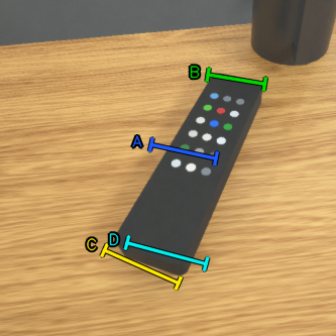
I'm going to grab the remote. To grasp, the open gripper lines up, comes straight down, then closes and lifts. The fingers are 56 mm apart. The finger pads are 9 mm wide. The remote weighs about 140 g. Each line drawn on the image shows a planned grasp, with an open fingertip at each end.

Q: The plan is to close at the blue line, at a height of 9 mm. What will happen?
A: A finger hits the remote on the way in.
